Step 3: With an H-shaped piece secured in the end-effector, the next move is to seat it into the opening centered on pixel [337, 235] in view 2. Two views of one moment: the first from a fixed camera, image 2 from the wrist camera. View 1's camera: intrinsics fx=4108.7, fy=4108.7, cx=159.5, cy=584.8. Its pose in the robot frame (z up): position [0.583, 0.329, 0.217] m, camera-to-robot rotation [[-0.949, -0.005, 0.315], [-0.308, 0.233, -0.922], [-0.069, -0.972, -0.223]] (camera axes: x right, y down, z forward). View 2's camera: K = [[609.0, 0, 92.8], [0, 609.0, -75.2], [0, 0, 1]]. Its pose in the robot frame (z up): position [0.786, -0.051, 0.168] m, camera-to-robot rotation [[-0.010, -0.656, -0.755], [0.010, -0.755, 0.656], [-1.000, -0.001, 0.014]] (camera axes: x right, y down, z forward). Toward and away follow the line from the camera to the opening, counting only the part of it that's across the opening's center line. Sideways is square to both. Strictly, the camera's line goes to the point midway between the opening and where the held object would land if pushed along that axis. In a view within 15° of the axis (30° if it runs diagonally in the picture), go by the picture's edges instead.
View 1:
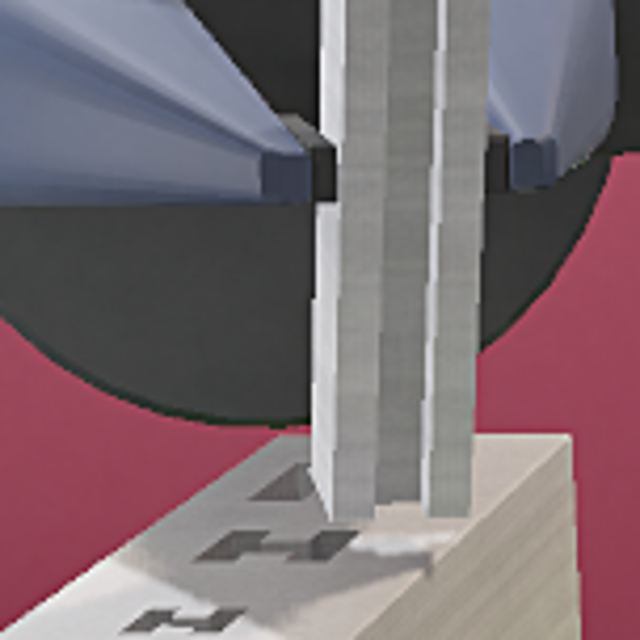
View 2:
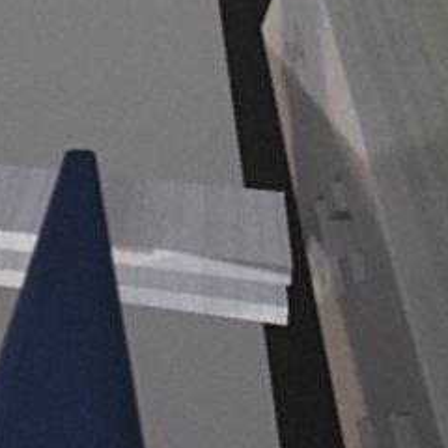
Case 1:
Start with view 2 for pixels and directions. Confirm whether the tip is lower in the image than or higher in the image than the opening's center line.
Lower

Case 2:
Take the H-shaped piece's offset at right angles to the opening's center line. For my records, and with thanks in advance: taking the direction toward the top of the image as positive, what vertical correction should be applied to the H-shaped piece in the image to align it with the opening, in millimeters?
+3 mm

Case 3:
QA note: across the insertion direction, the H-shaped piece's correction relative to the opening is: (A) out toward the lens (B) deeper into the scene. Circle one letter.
A

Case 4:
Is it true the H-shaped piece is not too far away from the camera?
No

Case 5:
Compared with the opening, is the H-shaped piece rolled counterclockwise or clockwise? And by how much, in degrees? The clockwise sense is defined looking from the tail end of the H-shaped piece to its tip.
Counterclockwise, 24.5 deg

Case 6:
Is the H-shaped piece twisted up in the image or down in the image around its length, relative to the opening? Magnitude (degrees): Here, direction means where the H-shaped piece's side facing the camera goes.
Up, 24.5 deg

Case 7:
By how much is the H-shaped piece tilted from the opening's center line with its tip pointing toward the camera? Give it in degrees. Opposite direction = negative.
8.7

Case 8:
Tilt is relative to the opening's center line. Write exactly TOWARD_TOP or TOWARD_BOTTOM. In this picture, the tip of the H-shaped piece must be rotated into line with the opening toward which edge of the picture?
TOWARD_TOP

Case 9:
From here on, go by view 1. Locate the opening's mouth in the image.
x=277, y=546

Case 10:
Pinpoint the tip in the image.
x=389, y=494

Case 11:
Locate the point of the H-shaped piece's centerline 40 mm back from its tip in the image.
x=403, y=71

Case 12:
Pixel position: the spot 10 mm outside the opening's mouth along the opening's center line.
x=270, y=441

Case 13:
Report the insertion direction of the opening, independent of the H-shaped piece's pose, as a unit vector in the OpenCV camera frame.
[0.07, 0.97, 0.22]

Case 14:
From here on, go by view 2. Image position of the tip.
x=284, y=256

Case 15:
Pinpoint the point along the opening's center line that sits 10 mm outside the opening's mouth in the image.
x=265, y=234

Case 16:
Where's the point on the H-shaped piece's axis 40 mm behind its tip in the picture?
x=32, y=226

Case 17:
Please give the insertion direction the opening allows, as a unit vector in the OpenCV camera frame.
[1.00, 0.00, -0.01]

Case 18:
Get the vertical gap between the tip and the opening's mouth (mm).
5 mm

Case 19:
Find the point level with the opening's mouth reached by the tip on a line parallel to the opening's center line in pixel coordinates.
x=316, y=256

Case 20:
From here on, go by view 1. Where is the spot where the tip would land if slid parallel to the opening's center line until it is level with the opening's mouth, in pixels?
x=392, y=546
